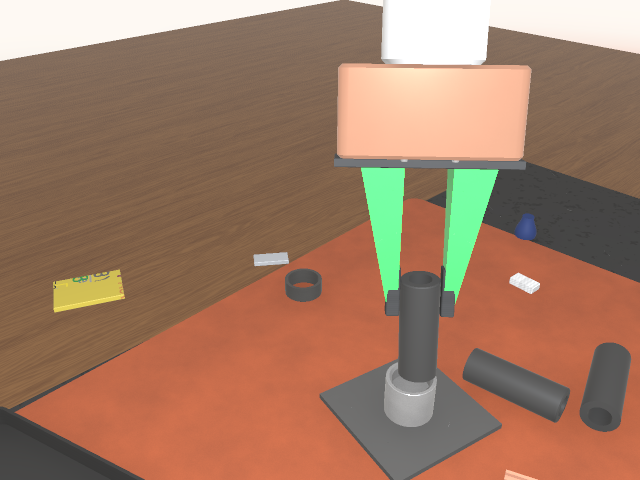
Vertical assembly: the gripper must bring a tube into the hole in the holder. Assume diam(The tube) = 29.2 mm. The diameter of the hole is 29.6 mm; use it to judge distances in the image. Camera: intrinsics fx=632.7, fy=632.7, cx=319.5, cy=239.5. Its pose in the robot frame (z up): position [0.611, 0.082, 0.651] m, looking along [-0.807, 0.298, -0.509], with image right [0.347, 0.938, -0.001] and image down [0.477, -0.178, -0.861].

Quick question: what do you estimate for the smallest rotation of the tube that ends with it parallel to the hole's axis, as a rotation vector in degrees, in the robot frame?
[1, 8, 0]

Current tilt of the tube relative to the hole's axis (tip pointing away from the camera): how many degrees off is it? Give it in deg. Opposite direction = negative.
-8

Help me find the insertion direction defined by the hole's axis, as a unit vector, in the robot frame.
[0.00, 0.00, -1.00]

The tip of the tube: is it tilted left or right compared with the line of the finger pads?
right

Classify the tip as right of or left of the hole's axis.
right

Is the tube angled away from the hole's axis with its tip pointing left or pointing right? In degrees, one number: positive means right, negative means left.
3

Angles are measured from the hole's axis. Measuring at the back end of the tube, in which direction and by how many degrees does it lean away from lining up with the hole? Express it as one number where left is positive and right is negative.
+3°

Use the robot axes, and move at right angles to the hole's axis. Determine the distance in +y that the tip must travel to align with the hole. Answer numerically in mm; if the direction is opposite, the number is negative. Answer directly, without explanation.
-4

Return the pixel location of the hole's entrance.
(411, 377)

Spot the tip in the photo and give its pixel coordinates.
(417, 371)

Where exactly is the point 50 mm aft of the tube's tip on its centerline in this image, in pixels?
(419, 313)

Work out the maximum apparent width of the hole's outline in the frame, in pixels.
39 px

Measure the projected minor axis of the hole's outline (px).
26 px

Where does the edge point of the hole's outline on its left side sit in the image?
(392, 374)

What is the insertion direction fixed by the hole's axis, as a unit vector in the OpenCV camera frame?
[0.00, 0.86, 0.51]

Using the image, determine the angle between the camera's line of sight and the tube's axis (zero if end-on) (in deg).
56°

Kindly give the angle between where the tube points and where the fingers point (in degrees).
7°

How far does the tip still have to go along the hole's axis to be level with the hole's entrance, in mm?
5 mm

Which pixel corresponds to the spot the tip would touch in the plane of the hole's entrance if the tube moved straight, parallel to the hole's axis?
(416, 376)

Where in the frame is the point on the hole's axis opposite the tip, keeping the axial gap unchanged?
(411, 371)
